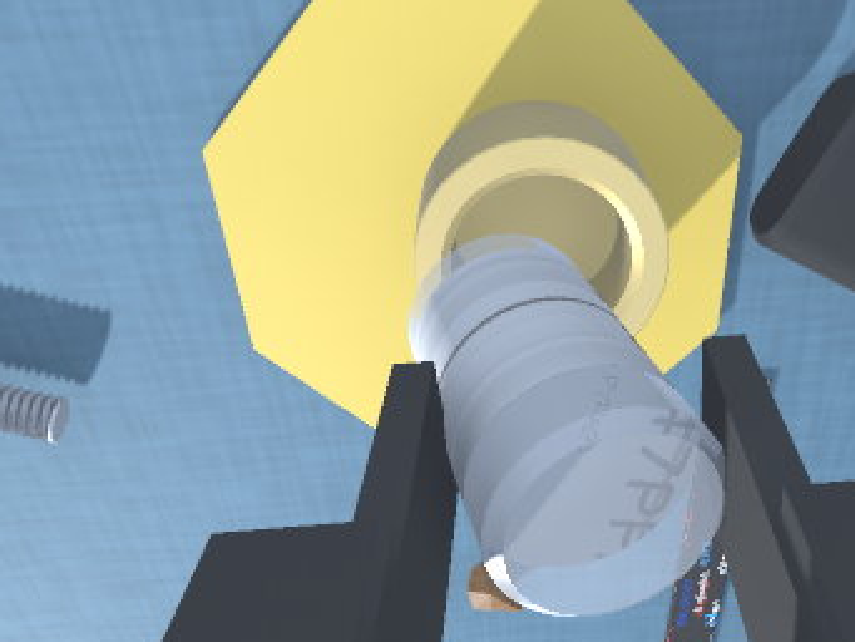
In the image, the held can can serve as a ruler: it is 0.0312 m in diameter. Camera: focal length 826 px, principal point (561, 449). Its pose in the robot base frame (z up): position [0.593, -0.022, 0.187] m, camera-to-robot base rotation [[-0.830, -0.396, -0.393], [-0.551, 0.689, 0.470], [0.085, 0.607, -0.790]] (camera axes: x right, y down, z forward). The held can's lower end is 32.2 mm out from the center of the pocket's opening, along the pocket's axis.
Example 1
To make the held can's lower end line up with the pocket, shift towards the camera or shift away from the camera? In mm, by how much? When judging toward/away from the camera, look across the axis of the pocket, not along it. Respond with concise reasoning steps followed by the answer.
Leading end at (498, 318), pocket at (543, 268)
Gap along the axis ≈ 32.2 mm
Pushed straight in, it lands at (494, 241)
Its miss has a component of 32.0 px towards the camera
Scale that way ≈ 4.6 px/mm
Offset = 32.0 / 4.6 = 7.0 mm
Answer: Away, 7.0 mm

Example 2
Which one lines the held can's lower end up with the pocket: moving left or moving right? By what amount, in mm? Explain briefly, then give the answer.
Leading end at (498, 318), pocket at (543, 268)
Gap along the axis ≈ 32.2 mm
Pushed straight in, it lands at (494, 241)
Its miss has a component of 45.4 px left
Scale that way ≈ 4.91 px/mm
Offset = 45.4 / 4.91 = 9.2 mm
Answer: Right, 9.2 mm

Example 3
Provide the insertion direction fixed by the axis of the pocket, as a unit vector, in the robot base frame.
[0.00, 0.00, -1.00]

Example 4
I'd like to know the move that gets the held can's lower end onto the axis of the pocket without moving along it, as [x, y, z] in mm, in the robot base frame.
[-11.6, -0.1, 0.0]

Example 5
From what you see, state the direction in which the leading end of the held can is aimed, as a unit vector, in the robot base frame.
[0.16, 0.15, -0.98]

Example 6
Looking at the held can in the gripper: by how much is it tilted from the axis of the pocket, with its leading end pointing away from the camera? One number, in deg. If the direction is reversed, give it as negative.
1

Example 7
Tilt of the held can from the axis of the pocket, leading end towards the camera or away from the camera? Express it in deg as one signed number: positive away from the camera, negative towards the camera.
1

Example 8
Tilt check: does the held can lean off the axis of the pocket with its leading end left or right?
Left

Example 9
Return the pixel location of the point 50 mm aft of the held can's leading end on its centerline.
(595, 493)

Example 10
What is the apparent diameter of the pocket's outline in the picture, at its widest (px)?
183 px

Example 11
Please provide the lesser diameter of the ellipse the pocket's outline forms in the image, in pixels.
168 px

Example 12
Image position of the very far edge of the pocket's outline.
(550, 347)

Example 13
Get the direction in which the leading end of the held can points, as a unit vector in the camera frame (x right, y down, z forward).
[-0.30, -0.55, 0.78]

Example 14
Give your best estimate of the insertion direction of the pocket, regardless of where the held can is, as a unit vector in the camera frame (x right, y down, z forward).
[-0.09, -0.61, 0.79]
